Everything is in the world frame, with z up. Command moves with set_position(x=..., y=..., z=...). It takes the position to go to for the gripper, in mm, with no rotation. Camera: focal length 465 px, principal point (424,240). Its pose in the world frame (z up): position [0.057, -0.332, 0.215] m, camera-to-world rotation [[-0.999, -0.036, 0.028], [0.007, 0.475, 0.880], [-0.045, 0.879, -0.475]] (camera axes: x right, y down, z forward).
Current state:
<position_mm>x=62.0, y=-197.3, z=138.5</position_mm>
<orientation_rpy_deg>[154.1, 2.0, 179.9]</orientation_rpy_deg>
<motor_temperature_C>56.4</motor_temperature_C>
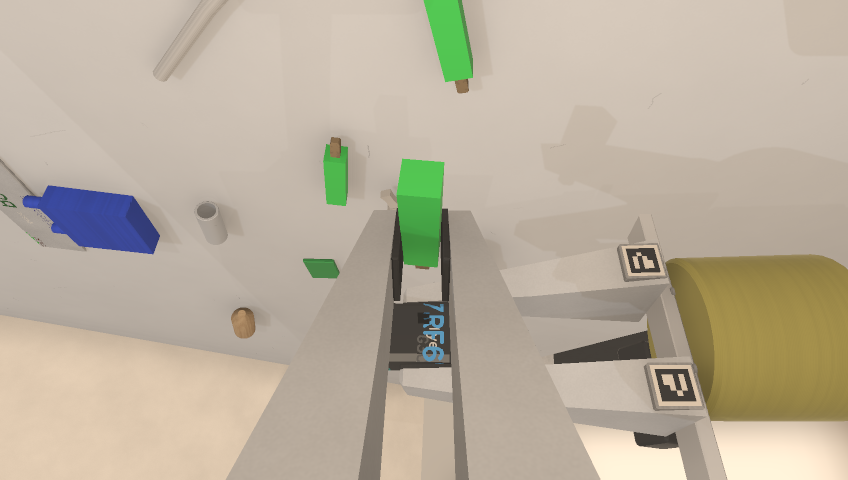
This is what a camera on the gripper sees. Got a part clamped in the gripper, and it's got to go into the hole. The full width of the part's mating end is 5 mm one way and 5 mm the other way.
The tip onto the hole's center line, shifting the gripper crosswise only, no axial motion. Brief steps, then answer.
Now at x=62.0, y=-197.3, z=138.5
Move by x=0.0, y=-0.2, z=3.4
x: 62.0 + 0.0 = 62.0
y: -197.3 - 0.2 = -197.5
z: 138.5 + 3.4 = 141.9
=> set_position(x=62.0, y=-197.5, z=141.9)
